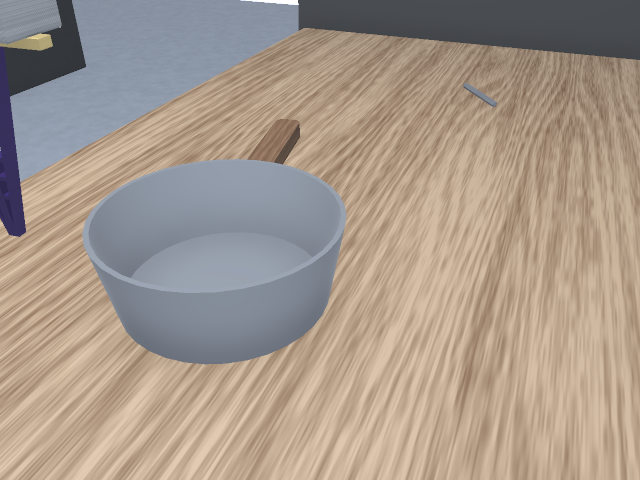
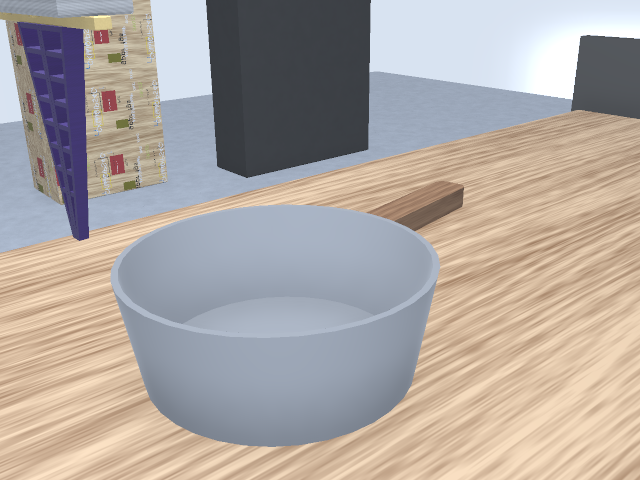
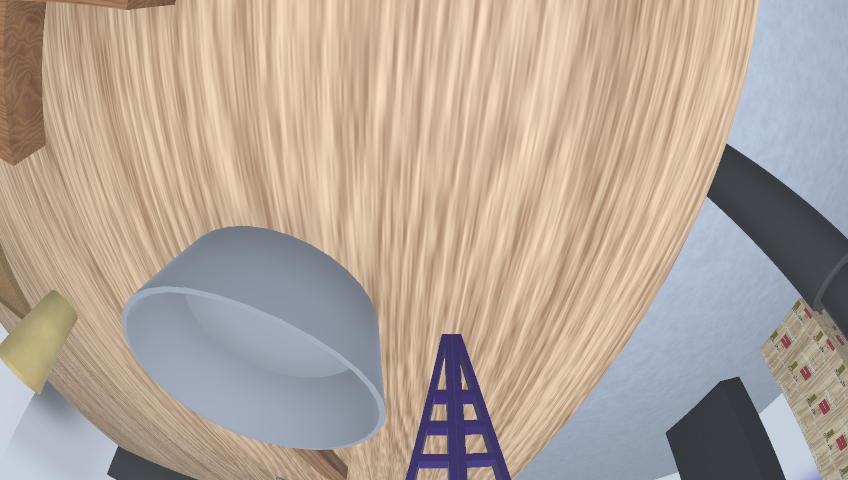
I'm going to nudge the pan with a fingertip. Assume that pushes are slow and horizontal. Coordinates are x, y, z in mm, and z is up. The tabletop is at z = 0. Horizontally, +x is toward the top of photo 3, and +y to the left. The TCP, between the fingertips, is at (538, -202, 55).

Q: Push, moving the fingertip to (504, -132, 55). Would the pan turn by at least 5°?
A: No
